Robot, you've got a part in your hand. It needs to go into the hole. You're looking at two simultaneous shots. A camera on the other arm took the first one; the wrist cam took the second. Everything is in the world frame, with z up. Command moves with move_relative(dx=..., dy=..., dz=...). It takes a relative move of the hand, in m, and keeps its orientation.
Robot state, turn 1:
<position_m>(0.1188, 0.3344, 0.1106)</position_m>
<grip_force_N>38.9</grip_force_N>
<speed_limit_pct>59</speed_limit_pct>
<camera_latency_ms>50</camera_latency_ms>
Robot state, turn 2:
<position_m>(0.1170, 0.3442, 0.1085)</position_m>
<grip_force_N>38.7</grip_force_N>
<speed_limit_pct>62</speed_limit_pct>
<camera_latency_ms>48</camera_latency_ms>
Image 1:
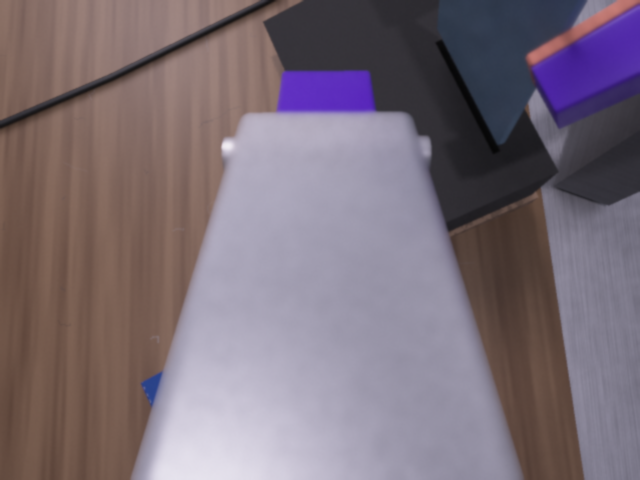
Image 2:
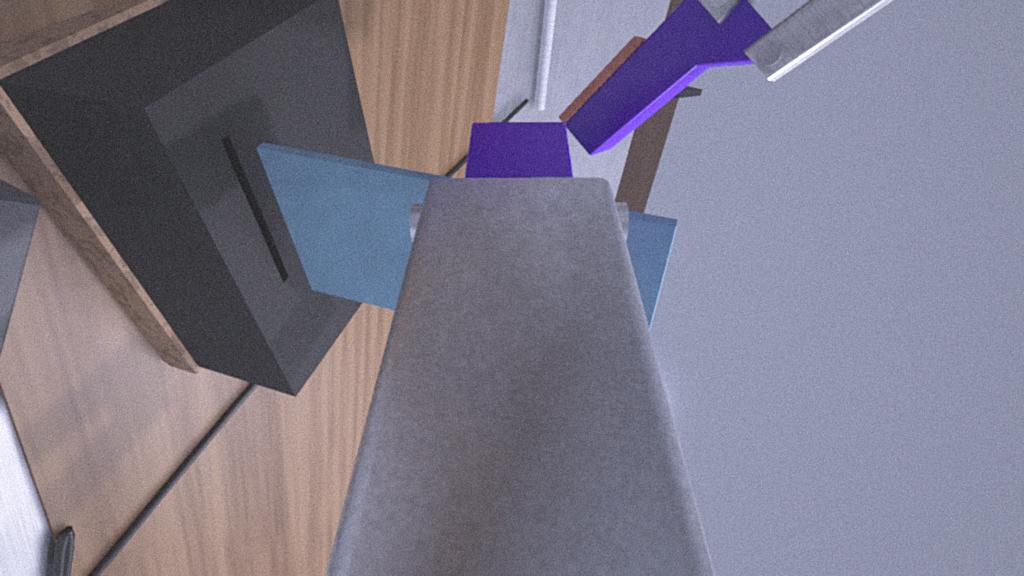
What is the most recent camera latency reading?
48 ms

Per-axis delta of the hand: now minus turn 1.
(-0.0018, 0.0098, -0.0021)

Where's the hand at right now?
(0.1170, 0.3442, 0.1085)

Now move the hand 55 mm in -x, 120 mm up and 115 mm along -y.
move_relative(dx=-0.0550, dy=-0.1150, dz=0.1200)
